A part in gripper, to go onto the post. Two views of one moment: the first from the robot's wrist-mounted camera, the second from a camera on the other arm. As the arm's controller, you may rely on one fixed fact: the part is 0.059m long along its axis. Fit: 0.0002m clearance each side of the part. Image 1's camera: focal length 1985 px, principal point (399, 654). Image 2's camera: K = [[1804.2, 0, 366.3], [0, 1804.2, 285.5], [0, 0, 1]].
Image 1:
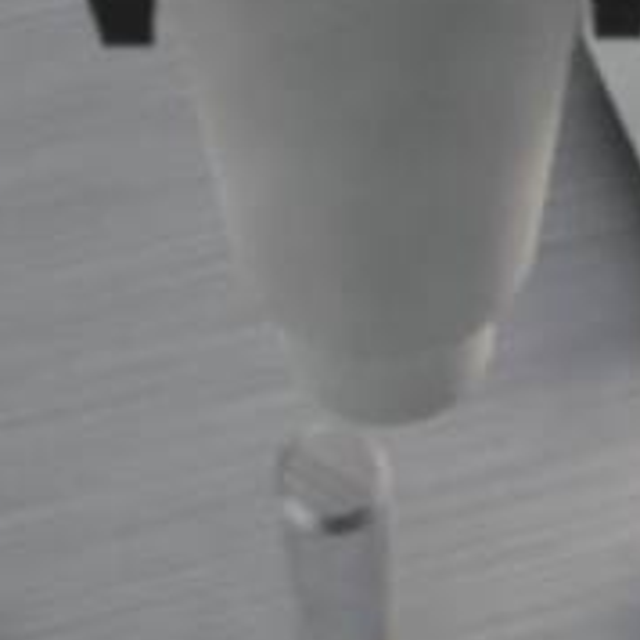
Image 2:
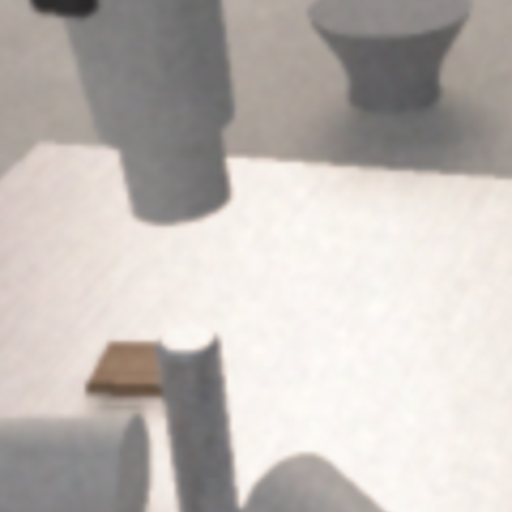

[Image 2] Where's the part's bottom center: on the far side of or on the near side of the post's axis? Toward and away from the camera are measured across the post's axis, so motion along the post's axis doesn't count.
Far side
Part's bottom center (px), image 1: (387, 336)
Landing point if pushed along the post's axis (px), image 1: (388, 453)
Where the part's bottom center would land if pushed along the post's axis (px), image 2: (196, 321)
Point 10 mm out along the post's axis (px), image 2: (180, 283)
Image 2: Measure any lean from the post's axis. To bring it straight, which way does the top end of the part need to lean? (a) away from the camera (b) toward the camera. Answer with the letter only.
b
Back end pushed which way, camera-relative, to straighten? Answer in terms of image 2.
Toward the camera.
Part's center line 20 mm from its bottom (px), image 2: (158, 87)
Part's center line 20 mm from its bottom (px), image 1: (381, 176)
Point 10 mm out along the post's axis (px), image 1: (328, 423)
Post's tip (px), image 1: (332, 473)
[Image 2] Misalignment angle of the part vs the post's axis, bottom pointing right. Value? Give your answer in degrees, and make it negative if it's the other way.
4
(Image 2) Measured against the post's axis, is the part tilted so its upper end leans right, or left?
Left
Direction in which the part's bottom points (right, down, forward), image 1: [0.01, 0.41, 0.91]
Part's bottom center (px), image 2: (182, 204)
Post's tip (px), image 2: (187, 337)
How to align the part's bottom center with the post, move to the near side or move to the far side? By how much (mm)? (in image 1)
1.7 mm to the near side
